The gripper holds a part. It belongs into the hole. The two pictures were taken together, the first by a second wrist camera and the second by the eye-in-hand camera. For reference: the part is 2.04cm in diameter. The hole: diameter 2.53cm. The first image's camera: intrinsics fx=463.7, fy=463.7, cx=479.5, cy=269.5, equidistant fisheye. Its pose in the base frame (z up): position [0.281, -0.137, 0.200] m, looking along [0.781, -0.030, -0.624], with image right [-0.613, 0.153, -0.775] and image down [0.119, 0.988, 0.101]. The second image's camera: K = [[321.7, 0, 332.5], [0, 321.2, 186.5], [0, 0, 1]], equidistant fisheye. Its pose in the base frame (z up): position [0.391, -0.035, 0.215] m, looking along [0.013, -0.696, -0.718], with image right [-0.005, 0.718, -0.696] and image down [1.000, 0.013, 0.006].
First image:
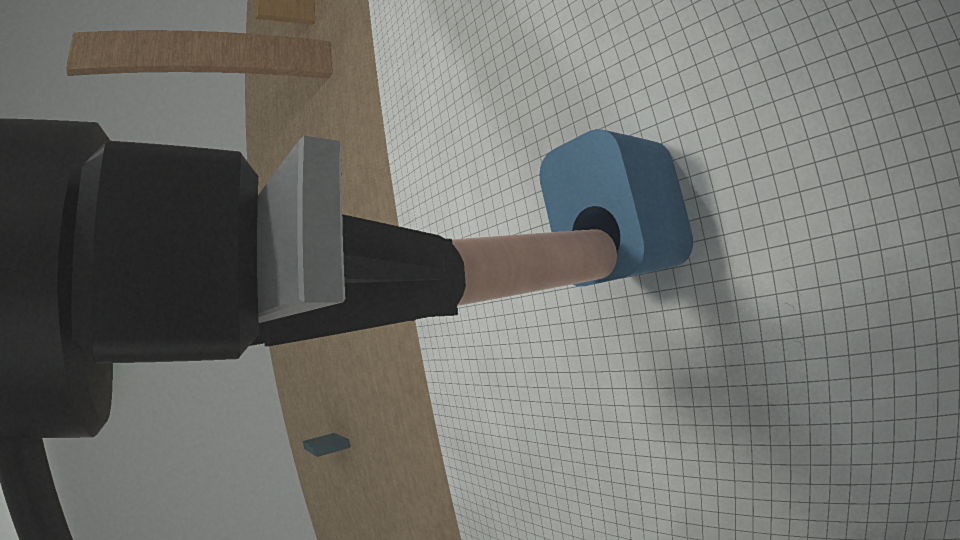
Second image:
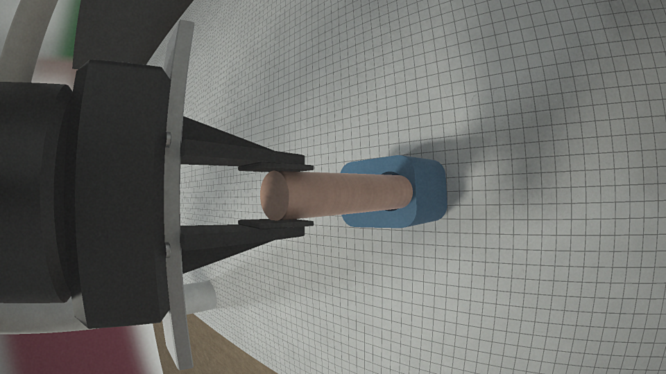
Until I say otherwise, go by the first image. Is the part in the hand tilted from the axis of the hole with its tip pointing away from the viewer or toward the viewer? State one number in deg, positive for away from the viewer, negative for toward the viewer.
0.0
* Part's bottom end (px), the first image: [596, 254]
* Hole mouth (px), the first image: [595, 236]
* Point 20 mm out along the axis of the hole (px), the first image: [563, 239]
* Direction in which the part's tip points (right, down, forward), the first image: [0.78, -0.10, 0.62]
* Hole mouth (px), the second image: [389, 191]
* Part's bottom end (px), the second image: [398, 191]
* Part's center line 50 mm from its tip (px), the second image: [343, 193]
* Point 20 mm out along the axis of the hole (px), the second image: [370, 191]
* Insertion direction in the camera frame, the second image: [0.70, -0.01, 0.72]
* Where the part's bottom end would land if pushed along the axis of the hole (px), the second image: [399, 191]
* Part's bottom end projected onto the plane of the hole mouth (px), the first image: [597, 254]
